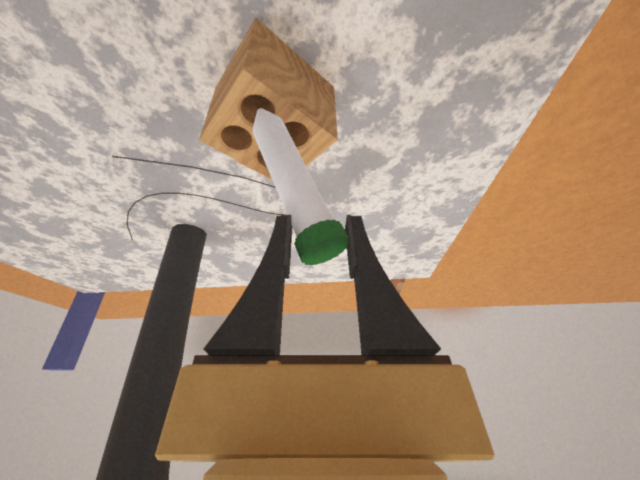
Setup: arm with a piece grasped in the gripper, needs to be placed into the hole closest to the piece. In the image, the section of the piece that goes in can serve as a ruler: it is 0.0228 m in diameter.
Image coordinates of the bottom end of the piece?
(260, 111)

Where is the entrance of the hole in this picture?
(257, 112)

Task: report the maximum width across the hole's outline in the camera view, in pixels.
36 px

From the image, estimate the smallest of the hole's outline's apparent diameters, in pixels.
29 px

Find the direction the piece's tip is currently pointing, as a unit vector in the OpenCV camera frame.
[-0.37, -0.80, 0.47]

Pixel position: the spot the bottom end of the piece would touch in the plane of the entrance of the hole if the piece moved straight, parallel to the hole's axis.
(261, 108)

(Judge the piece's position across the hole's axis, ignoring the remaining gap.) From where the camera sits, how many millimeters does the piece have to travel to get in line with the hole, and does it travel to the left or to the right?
2 mm, to the left

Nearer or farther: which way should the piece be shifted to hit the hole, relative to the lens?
Farther

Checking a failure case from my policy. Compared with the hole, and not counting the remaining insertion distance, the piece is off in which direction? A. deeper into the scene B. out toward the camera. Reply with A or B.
B

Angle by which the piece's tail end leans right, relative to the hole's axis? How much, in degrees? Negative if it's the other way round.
21
